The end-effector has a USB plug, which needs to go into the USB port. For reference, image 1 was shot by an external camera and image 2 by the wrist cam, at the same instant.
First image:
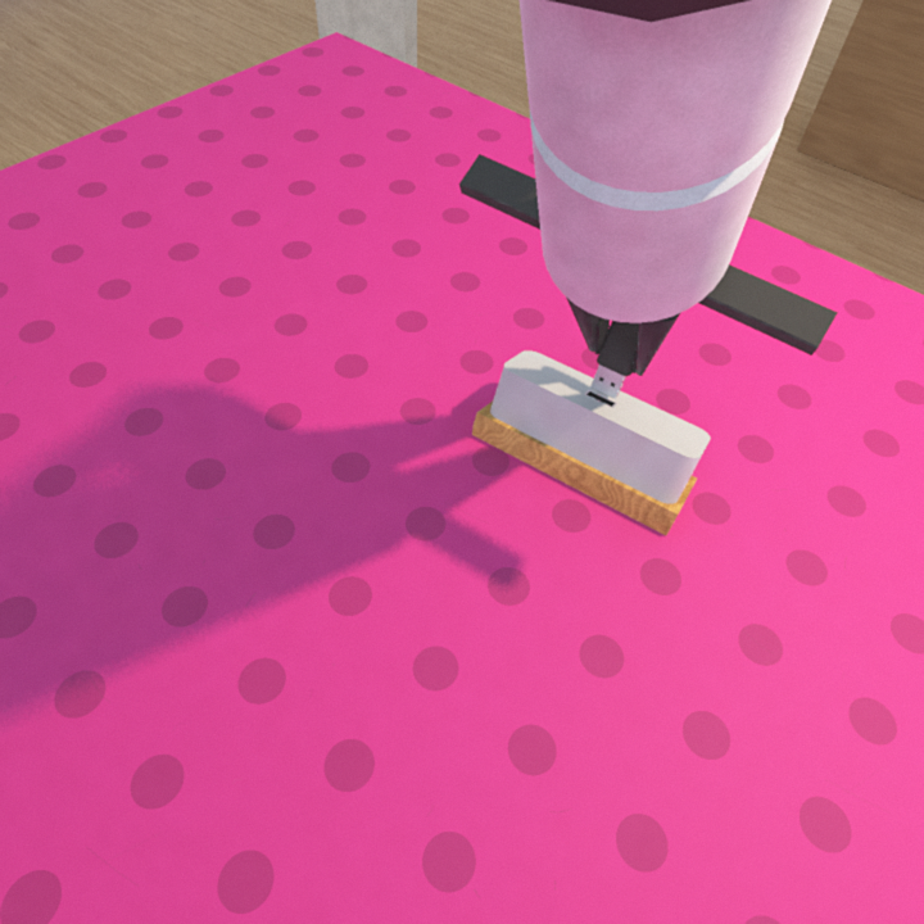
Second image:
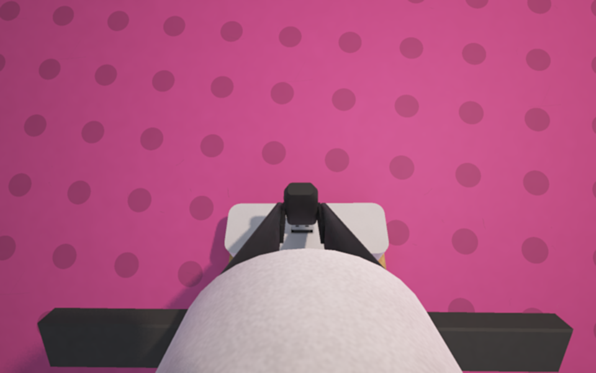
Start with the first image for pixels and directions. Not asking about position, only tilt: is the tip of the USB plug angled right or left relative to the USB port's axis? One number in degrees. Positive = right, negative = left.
0
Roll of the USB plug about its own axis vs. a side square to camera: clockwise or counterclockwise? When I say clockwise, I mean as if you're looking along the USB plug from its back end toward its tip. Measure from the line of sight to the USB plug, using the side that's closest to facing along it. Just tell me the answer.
clockwise
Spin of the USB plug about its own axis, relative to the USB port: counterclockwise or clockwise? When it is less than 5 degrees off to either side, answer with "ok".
ok
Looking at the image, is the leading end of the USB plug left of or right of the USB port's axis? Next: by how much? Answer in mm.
right, 0.2 mm
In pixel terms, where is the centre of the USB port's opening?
[600, 398]
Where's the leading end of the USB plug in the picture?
[604, 391]
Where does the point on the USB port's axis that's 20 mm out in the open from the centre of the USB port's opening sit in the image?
[617, 358]
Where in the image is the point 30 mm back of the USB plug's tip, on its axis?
[630, 329]
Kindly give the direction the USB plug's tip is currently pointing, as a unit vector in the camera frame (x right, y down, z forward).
[-0.24, 0.80, 0.55]
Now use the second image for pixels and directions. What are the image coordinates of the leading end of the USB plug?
[302, 226]
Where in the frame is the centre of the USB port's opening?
[302, 228]
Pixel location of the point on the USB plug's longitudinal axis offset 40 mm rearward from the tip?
[300, 192]
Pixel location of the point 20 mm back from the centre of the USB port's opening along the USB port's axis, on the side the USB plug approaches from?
[301, 214]
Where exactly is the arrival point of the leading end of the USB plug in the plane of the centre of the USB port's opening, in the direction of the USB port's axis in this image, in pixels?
[302, 228]
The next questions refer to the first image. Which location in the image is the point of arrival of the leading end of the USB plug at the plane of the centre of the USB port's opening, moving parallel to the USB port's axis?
[601, 399]
